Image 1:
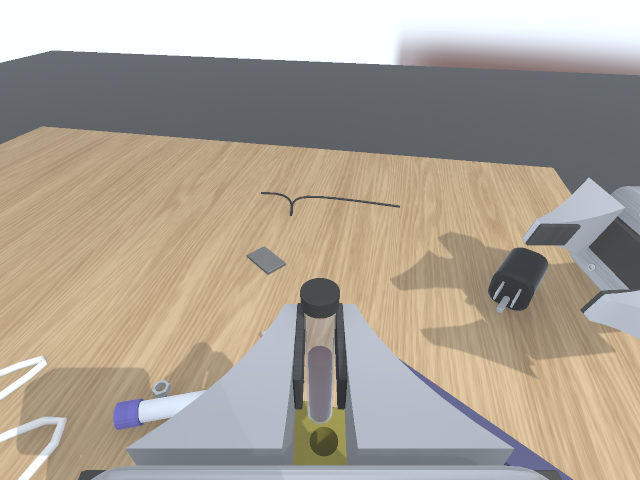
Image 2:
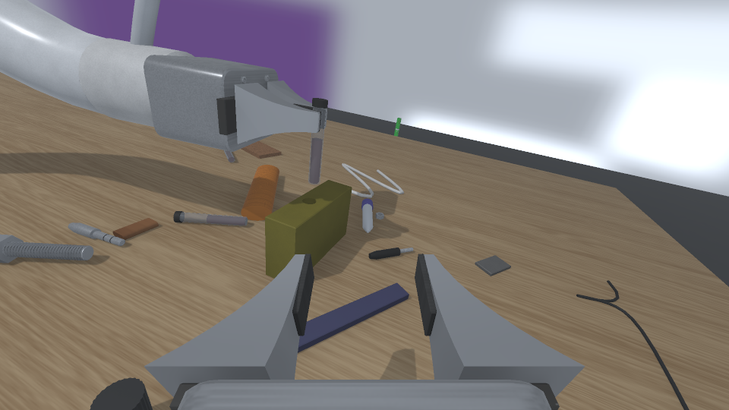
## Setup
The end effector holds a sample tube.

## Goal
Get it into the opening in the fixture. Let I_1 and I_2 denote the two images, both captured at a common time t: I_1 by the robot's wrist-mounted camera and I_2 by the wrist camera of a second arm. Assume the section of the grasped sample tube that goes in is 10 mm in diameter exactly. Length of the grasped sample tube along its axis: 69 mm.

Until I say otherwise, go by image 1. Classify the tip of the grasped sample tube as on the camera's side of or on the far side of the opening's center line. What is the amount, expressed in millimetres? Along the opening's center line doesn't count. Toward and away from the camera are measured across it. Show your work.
Image 1: lower end at [320, 414], opening at [323, 441]
Image 2: lower end at [314, 182], opening at [309, 201]
Let g be the gap along the axis, d the offset away from image 1's camera, and s the offset to the right in image 1
s ≈ -1.7 mm
In image 1 it looks 9.7 mm out along the axis: 0.42 g + 0.91 d + 0.01 s = 9.7
In image 2 it looks 16.1 mm out along the axis: 0.89 g - 0.15 d - 0.43 s = 16.1
Solving: g = 17.7 mm, d = 2.5 mm
Final answer: 2.5 mm to the far side

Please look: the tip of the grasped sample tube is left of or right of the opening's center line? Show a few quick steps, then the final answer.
Lower end at [320, 414], opening at [323, 441]
Gap along the axis ≈ 17.7 mm
Pushed straight in, it lands at [320, 435]
Its miss has a component of 4.0 px left
Scale that way ≈ 2.3 px/mm
Offset = 4.0 / 2.3 = 1.7 mm
Final answer: left

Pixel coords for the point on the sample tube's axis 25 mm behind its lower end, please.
[320, 378]

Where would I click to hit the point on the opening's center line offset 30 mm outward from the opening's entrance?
[324, 403]

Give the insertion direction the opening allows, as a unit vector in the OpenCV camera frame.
[0.00, 0.80, 0.60]

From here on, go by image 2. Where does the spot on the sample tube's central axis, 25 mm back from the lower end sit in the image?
[316, 155]

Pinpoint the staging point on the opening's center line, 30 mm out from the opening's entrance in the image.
[311, 169]

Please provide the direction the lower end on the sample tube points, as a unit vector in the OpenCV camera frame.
[-0.15, 0.88, 0.45]

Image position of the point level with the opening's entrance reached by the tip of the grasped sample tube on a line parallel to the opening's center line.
[312, 200]

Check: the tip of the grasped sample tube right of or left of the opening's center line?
right
